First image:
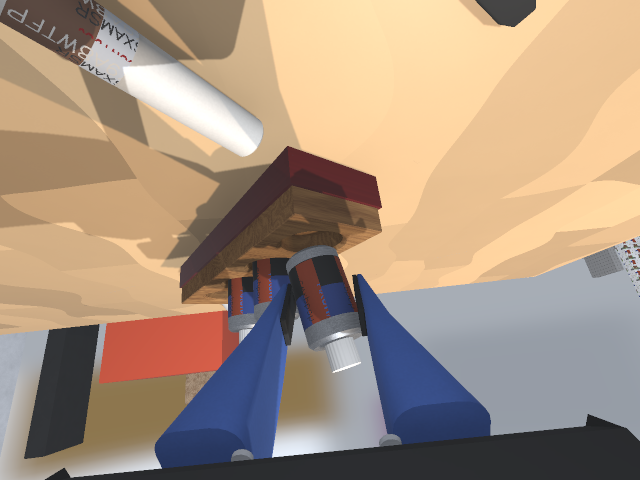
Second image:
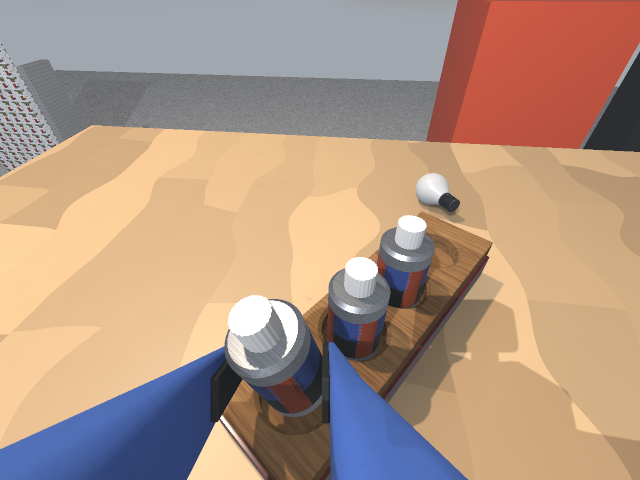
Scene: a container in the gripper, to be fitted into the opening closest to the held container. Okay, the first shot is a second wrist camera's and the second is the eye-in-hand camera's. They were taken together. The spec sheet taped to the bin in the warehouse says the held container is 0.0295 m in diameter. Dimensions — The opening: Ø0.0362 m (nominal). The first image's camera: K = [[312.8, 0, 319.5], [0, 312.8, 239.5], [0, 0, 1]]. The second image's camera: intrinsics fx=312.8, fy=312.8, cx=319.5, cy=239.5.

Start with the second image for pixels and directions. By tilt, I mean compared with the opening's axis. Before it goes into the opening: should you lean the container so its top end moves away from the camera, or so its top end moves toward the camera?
away

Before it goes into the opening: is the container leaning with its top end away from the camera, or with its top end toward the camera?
toward

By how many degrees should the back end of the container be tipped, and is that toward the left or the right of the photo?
12°, toward the right.

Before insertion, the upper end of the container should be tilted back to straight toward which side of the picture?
Right
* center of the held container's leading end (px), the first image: [310, 256]
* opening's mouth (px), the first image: [311, 244]
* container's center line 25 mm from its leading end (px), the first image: [324, 298]
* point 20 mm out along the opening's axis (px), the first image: [315, 279]
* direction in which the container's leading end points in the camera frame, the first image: [-0.30, -0.85, 0.44]
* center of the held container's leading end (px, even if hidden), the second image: [298, 382]
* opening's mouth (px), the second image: [296, 387]
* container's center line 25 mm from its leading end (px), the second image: [282, 359]
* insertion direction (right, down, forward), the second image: [0.01, 0.75, 0.66]
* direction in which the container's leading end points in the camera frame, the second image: [0.21, 0.68, 0.71]
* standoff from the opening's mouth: 7.3 mm
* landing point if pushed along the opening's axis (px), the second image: [299, 389]
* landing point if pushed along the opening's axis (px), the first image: [309, 244]

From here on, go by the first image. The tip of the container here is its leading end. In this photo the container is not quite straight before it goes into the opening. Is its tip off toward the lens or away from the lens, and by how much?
Away from the lens, 6°

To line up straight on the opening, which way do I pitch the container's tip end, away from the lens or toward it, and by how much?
Toward the lens, 6°
